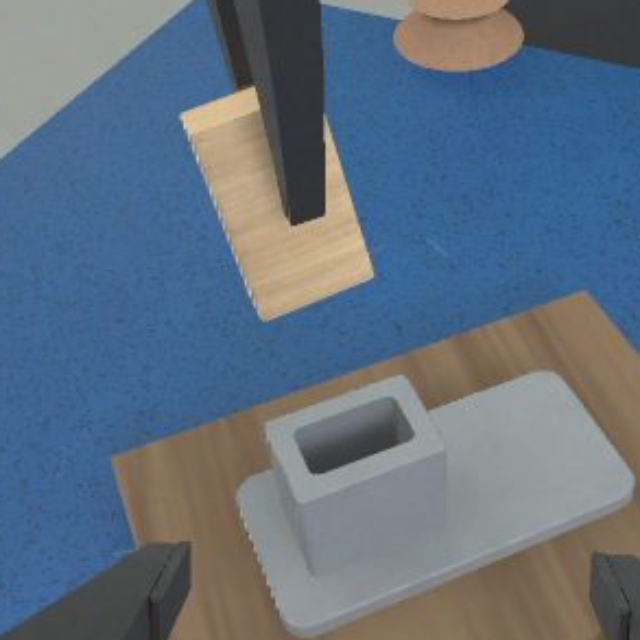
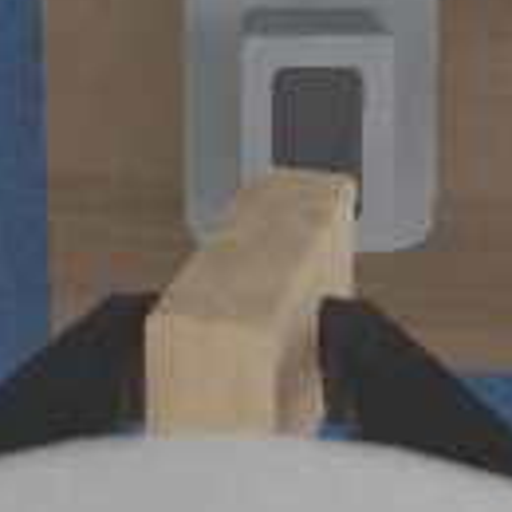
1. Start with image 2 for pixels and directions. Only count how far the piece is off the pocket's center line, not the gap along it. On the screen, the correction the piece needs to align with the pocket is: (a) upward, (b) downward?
(a) upward
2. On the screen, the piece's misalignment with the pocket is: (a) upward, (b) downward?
(b) downward
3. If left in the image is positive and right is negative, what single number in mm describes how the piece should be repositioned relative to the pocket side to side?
-3.8 mm
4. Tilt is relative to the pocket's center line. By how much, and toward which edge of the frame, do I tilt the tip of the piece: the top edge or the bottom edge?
6° toward the bottom edge
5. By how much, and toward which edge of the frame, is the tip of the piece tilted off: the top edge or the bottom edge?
6° toward the top edge
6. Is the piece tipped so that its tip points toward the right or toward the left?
Its tip points toward the right.
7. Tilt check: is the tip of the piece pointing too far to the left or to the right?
right
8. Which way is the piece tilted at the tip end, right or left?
Right
